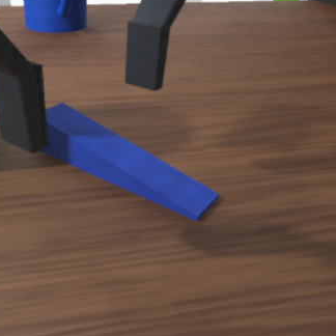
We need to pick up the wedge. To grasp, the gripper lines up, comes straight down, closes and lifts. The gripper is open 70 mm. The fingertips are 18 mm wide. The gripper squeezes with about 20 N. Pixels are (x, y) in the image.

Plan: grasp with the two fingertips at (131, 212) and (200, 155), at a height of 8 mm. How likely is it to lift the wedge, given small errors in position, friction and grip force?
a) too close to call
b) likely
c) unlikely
a
